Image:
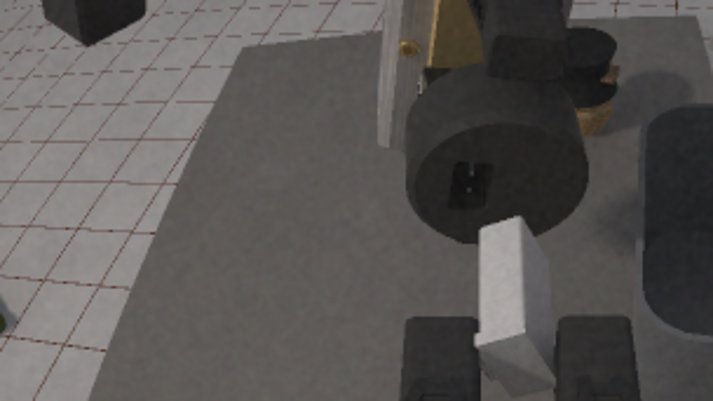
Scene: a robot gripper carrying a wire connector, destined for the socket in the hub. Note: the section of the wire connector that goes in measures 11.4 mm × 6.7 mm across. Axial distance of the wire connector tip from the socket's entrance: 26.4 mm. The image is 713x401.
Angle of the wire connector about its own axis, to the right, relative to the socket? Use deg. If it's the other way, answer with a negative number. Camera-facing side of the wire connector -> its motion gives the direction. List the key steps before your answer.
Across its tip, its midline runs from (494, 252) to (536, 239)
Matched to the socket, that would run from (492, 243) to (537, 248)
So it's rolled about 33° to the left
Final answer: -33
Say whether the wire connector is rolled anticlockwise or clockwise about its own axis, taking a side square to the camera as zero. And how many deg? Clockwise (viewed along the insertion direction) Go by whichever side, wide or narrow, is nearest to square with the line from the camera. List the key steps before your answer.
Across its tip, its midline runs from (494, 252) to (536, 239)
Square to the camera, that would run from (492, 246) to (537, 245)
So it's rolled about 22° anticlockwise
Final answer: anticlockwise, 22 degrees
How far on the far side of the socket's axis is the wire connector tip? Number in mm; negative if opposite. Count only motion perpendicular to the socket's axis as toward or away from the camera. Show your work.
Tip at (515, 245), socket at (471, 187)
Gap along the axis ≈ 26.4 mm
Pushed straight in, it lands at (500, 131)
Its miss has a component of 52.9 px nearer to the camera
Scale that way ≈ 4.23 px/mm
Offset = 52.9 / 4.23 = 12.5 mm
Final answer: -12.5
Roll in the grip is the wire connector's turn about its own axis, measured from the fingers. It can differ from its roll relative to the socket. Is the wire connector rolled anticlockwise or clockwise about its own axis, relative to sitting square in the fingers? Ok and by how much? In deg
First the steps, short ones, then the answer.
Across its tip, its midline runs from (494, 252) to (536, 239)
Square in the fingers, that would run from (492, 245) to (537, 245)
So it's rolled about 24° anticlockwise
Final answer: anticlockwise, 24 degrees
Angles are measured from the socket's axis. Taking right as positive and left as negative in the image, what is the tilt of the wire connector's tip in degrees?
4°
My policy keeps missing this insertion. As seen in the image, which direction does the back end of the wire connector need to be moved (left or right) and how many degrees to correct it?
Right, 4 degrees
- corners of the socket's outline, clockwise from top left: (454, 161), (496, 163), (486, 212), (446, 210)
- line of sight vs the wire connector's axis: 46 degrees
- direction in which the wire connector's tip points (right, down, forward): [0.00, -0.76, 0.65]
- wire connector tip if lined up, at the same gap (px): (481, 302)
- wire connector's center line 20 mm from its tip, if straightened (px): (529, 356)
